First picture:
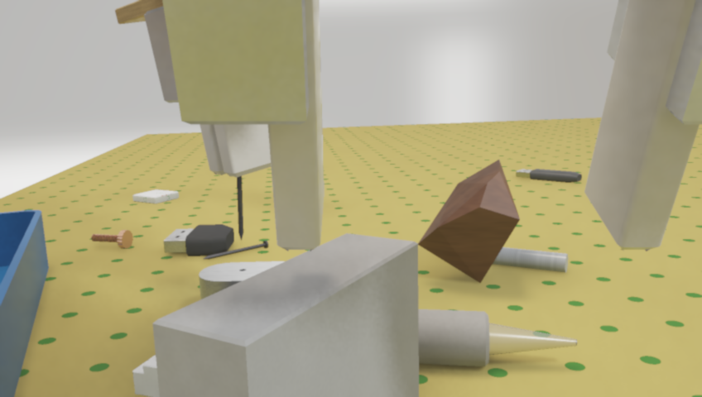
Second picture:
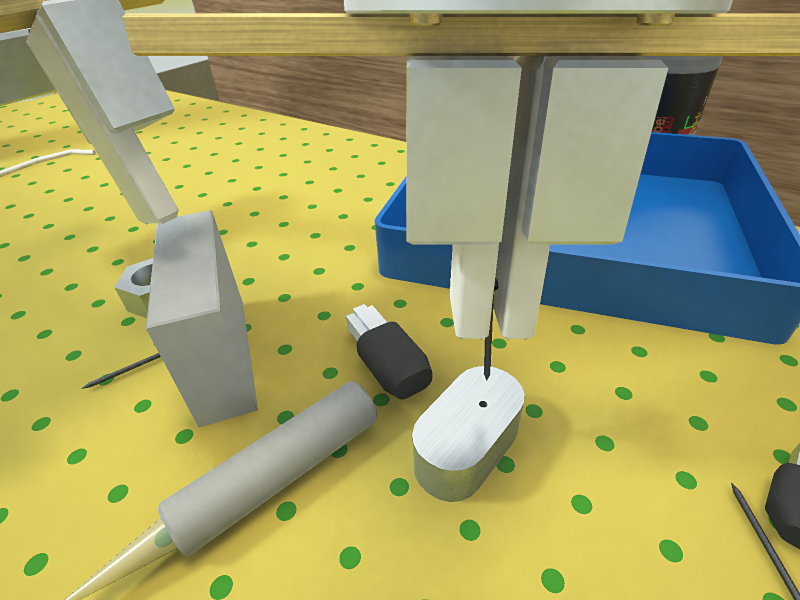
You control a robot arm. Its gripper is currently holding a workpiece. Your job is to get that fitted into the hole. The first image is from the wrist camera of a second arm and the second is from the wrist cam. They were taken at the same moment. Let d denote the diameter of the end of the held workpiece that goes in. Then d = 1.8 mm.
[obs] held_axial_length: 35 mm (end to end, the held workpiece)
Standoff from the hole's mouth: 11.0 mm
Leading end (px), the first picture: (241, 240)
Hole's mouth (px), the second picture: (483, 404)
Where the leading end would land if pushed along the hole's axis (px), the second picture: (483, 405)

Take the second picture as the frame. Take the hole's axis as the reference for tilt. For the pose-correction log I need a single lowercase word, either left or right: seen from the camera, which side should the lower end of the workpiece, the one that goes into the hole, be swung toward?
left

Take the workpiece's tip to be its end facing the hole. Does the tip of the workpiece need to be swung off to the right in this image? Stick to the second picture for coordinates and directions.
No.
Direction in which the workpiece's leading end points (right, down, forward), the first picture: [-0.01, 0.97, 0.23]
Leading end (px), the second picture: (486, 380)

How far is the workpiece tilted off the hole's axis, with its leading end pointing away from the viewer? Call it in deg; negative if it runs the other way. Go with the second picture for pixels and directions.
1
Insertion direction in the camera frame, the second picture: [0.03, 0.77, 0.64]
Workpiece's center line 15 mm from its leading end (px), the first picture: (239, 199)
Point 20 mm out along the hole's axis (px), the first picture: (239, 215)
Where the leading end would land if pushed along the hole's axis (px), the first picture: (243, 269)
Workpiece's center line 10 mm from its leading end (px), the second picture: (487, 355)
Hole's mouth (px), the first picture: (242, 270)
